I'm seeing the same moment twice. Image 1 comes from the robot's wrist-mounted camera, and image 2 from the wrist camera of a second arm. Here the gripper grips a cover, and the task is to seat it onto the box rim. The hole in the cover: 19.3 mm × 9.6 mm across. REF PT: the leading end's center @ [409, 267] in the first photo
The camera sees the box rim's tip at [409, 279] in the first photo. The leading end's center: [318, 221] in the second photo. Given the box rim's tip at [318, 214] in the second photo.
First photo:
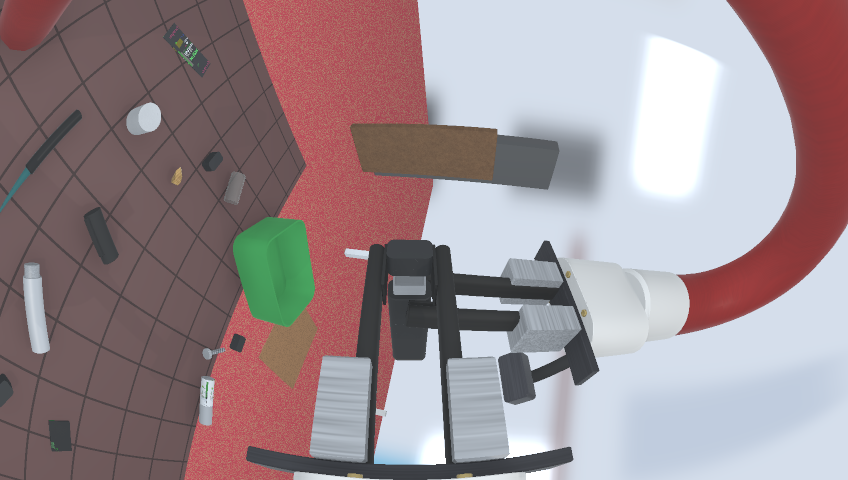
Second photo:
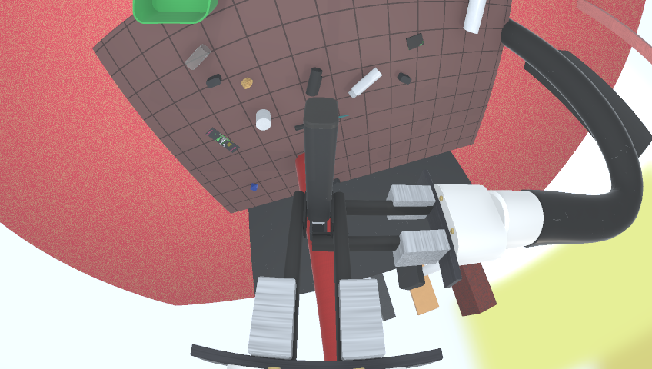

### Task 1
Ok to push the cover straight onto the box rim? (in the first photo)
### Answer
Yes. It's lined up and straight, so guide it straight on.
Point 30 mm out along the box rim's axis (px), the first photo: [409, 241]
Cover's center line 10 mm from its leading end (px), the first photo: [409, 254]
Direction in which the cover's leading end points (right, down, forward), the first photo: [-0.04, 0.74, 0.67]
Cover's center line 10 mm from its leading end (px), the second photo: [318, 228]
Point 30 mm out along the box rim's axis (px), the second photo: [318, 233]
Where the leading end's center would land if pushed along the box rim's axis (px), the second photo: [318, 214]
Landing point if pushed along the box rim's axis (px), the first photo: [409, 279]
